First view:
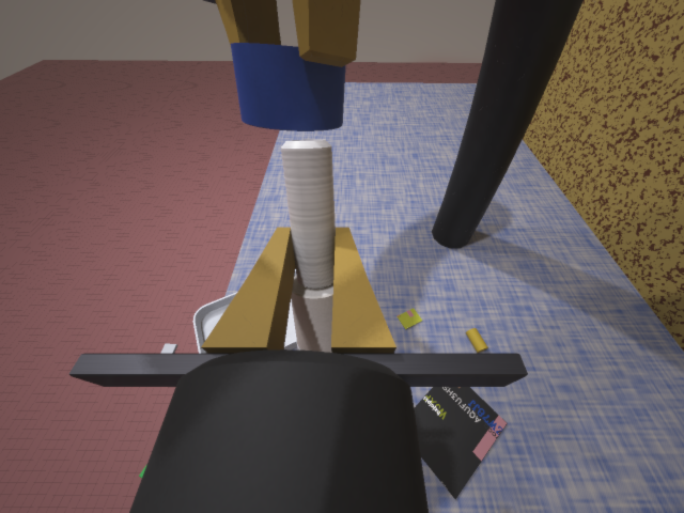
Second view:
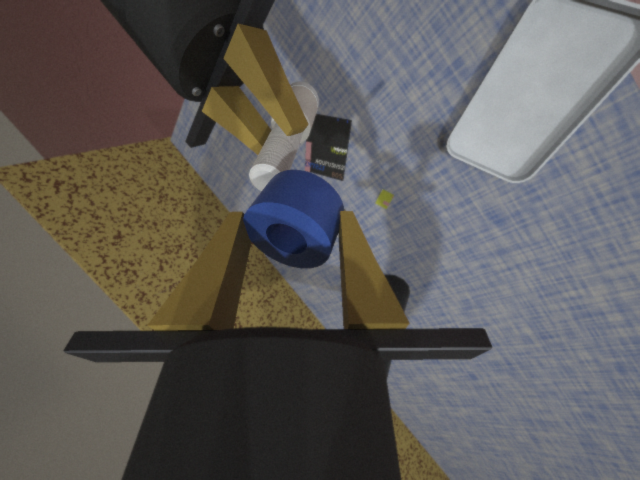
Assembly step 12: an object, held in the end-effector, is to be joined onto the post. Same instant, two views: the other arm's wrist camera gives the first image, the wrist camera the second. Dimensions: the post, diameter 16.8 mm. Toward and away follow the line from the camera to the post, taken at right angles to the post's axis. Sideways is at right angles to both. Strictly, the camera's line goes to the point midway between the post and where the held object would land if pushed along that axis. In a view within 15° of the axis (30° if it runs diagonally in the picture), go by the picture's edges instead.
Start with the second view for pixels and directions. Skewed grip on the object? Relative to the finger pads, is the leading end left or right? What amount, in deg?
17° right
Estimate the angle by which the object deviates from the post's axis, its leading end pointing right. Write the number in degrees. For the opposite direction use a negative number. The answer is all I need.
+10
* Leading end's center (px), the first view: (293, 121)
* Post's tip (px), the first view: (306, 140)
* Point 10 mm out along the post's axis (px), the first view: (303, 105)
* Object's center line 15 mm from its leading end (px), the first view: (291, 74)
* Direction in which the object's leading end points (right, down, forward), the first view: [-0.07, 0.82, 0.57]
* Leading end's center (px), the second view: (304, 205)
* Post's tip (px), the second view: (265, 182)
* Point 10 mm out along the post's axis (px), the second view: (259, 196)
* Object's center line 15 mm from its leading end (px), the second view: (292, 228)
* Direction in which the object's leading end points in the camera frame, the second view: [0.29, -0.72, 0.63]
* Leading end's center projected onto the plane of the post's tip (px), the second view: (306, 197)
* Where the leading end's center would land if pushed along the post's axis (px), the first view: (295, 138)
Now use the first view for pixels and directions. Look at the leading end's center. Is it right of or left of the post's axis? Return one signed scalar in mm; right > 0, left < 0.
-4
